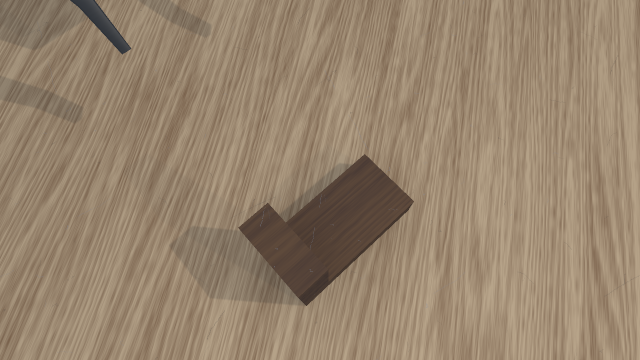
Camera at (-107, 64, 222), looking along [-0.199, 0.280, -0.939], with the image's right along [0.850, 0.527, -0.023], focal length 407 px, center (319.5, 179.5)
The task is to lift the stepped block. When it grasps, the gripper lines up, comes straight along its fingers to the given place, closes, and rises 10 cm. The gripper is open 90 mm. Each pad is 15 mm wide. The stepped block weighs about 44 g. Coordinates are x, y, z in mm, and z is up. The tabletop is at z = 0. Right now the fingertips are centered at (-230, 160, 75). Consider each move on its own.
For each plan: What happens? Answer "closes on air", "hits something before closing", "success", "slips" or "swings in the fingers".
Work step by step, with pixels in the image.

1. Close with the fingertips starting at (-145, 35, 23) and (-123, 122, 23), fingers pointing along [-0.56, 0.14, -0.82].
Open fingertips: (226, 339) and (363, 207)
Their height above the table: 23 mm
Way in: clear.
The fingers overlap it by 34 mm from their tips.
Width at the pads: 15 mm
Once gripped, the pads press on it head-on.
Weight: about 44 g
Center of mass: (321, 237)
The pads can hold that.
Answer: success

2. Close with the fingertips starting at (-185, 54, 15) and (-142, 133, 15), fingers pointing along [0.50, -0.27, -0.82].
Open fingertips: (188, 260) and (340, 177)
Their height above the table: 15 mm
Way in: a finger hits the stepped block at (346, 170).
Answer: hits something before closing
